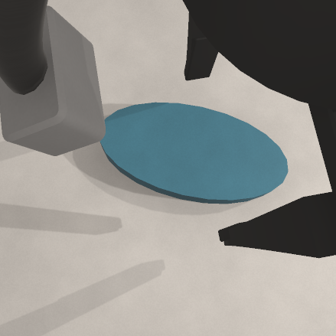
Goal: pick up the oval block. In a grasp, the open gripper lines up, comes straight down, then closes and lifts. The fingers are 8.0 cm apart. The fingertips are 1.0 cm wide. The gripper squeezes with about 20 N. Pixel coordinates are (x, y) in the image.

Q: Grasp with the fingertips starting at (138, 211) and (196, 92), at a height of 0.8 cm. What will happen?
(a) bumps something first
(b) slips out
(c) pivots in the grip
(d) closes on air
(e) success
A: e
